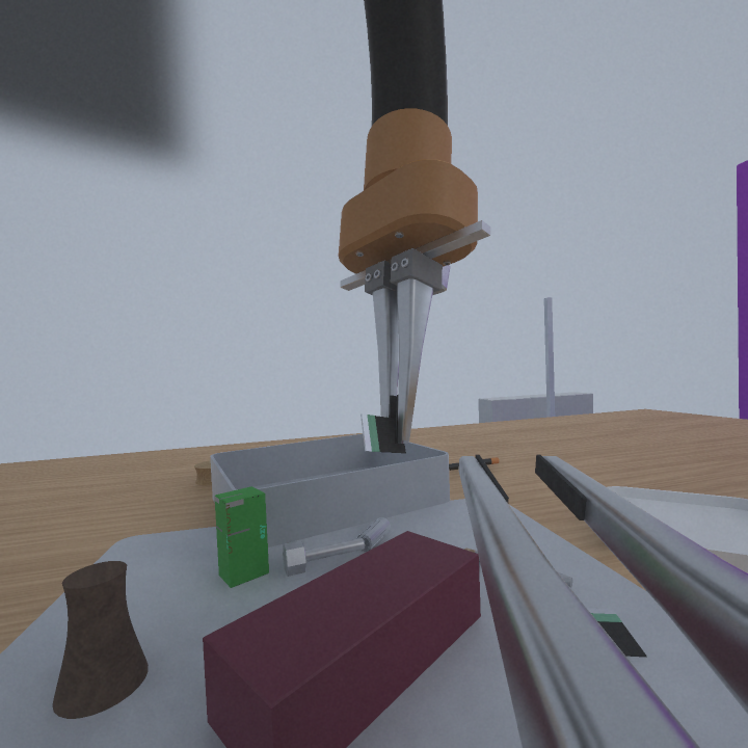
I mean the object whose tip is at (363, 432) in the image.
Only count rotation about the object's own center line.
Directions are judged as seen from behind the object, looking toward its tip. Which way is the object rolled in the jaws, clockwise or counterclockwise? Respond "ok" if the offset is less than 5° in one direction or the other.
clockwise
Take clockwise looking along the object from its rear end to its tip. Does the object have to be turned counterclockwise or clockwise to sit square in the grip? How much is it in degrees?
counterclockwise, 15.6°
